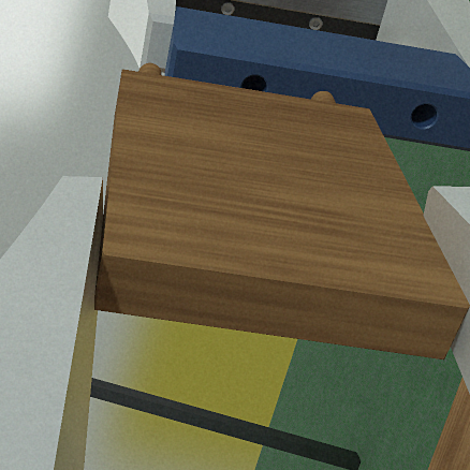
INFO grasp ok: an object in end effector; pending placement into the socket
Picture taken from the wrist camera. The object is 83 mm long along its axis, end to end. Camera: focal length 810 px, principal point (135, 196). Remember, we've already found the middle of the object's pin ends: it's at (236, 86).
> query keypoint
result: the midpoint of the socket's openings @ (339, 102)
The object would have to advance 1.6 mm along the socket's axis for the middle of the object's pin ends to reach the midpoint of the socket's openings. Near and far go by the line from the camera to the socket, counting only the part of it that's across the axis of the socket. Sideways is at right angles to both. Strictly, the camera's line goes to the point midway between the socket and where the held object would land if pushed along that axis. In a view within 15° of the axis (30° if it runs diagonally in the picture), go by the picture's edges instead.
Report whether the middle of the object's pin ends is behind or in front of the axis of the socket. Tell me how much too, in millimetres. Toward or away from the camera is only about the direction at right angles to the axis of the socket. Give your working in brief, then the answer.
Tip at (236, 86), socket at (339, 102)
Gap along the axis ≈ 1.6 mm
Pushed straight in, it lands at (235, 84)
Its miss has a component of 50.5 px toward the viewer
Scale that way ≈ 3.89 px/mm
Offset = 50.5 / 3.89 = 13.0 mm
=> 13.0 mm in front
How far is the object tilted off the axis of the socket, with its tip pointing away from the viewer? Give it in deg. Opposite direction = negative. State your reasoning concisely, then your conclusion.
Tip at (236, 86)
50 mm back along its center line: (257, 195)
If it were straight, that would be at (251, 176)
The difference has a component of 20.0 px away from the viewer
At about 4.87 px/mm, that's 20.0 / 4.87 = 4.1 mm
Its rear end leans asin(4.1 / 50) = 5° that way, so its tip points toward the viewer
=> -5
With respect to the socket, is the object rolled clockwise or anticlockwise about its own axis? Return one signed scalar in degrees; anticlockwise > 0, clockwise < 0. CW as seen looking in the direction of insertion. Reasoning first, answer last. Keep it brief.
Across its tip, its midline runs from (138, 71) to (332, 102)
Matched to the socket, that would run from (138, 71) to (332, 101)
So it's rolled about 0°
=> 0
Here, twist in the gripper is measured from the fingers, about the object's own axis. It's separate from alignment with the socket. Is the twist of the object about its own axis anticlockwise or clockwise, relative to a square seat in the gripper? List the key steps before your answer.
Across its tip, its midline runs from (138, 71) to (332, 102)
Square in the fingers, that would run from (137, 84) to (335, 89)
So it's rolled about 8° clockwise
=> clockwise
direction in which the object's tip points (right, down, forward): [0.03, -0.52, 0.85]
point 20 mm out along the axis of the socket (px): (355, 133)
